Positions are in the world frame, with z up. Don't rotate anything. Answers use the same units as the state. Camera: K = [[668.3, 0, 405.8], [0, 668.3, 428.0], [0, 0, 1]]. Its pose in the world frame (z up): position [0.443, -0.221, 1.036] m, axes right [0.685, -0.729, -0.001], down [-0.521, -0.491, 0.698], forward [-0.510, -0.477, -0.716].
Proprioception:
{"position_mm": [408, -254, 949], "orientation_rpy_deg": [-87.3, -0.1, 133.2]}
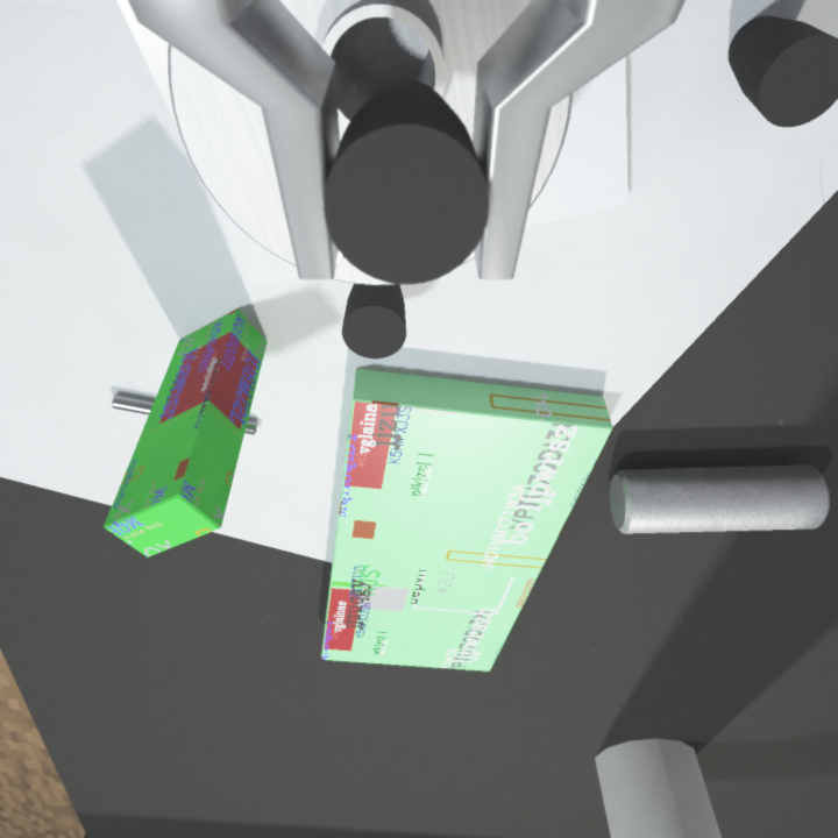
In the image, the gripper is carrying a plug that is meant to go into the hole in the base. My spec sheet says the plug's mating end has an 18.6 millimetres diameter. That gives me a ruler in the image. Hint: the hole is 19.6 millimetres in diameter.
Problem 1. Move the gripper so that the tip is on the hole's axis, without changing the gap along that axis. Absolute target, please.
[405, -251, 949]
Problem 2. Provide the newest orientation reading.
[-87.3, -0.1, 133.2]
